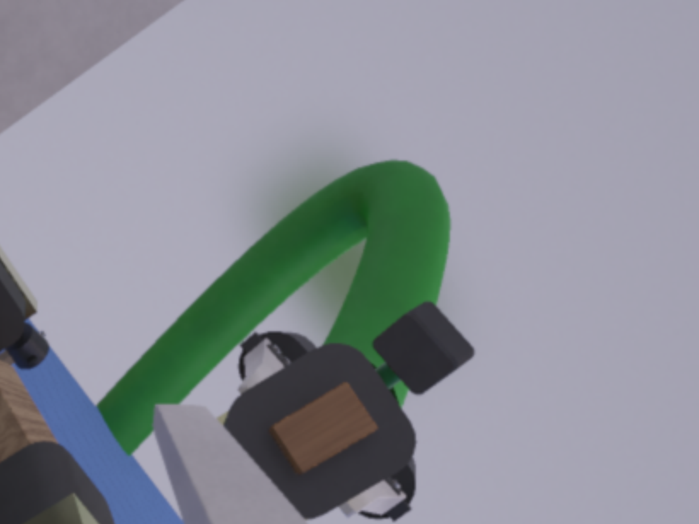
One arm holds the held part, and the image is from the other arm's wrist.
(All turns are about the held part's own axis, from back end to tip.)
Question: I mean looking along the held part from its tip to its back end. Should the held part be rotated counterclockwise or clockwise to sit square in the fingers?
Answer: Counterclockwise
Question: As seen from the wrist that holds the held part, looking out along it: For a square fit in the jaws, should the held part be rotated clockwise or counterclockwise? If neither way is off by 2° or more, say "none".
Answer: Clockwise
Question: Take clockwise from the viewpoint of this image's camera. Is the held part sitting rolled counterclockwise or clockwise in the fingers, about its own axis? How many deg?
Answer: 8° clockwise
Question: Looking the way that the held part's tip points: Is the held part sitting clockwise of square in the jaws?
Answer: No
